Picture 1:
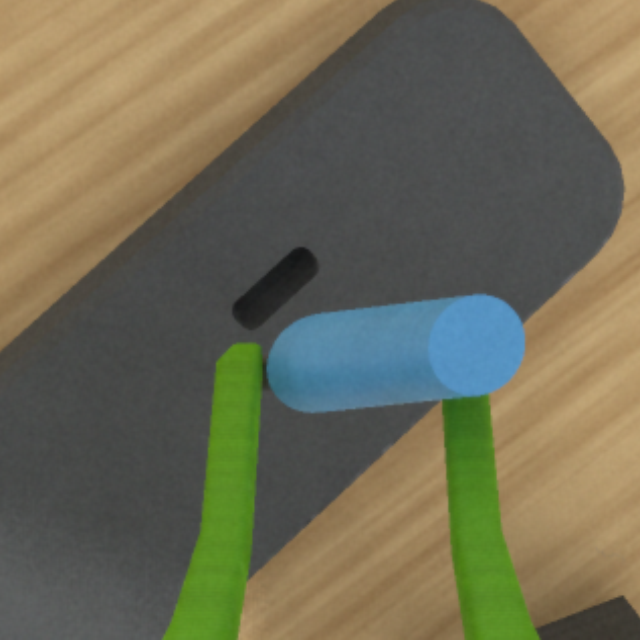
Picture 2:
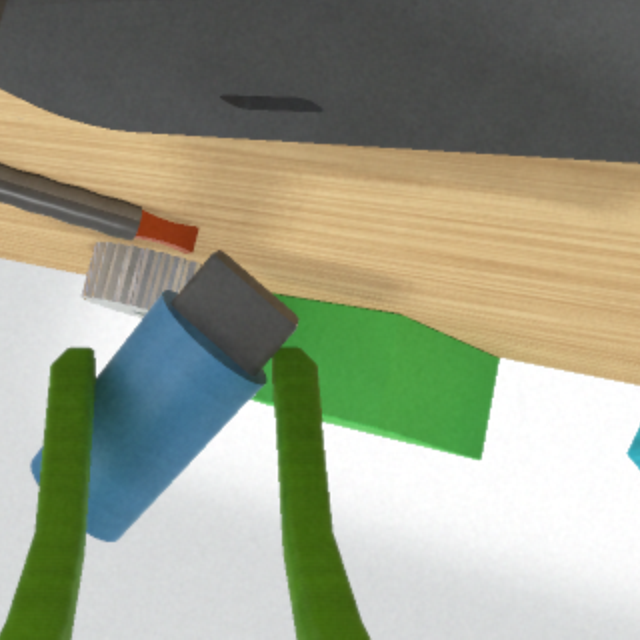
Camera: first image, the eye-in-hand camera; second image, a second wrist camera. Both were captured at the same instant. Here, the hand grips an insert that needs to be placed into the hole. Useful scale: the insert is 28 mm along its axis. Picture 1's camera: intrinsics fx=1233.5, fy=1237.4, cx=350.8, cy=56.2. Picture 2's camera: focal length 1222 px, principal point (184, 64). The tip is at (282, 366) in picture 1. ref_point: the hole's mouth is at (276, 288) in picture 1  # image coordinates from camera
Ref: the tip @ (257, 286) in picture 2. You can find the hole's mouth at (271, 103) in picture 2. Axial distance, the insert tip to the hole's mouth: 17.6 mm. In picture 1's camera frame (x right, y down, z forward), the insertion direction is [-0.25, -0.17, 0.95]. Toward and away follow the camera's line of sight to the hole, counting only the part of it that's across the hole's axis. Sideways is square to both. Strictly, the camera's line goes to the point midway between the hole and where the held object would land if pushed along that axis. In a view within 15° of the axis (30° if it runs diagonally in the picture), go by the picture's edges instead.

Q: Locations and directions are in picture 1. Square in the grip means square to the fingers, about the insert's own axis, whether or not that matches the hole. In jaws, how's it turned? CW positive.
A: -15°
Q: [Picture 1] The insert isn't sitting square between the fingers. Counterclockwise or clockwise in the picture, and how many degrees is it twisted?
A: Counterclockwise, 15°
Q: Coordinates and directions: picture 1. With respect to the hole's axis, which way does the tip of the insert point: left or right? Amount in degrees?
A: Left, 33°
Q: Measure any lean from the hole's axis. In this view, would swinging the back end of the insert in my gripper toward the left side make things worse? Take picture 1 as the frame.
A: No
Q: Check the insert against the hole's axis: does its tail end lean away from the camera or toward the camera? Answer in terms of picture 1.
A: Toward
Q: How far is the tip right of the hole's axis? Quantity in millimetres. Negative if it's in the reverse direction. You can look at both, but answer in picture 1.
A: -3
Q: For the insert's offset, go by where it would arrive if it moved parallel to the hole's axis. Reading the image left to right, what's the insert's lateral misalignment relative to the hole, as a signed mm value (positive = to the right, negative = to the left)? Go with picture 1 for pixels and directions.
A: -3 mm
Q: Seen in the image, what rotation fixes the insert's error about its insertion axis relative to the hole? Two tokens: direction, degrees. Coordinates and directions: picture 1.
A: anticlockwise 38
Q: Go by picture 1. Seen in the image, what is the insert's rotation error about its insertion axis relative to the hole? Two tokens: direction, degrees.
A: clockwise 38
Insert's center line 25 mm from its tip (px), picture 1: (455, 347)
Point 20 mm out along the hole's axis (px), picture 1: (316, 361)
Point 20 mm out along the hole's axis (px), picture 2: (220, 305)
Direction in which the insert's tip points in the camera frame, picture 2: [0.62, -0.77, -0.17]
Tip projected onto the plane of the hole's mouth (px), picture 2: (300, 107)
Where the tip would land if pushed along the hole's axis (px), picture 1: (251, 301)
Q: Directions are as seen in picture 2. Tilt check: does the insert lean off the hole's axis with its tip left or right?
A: Right
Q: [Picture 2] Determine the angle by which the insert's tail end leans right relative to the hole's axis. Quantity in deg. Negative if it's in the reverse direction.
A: -26
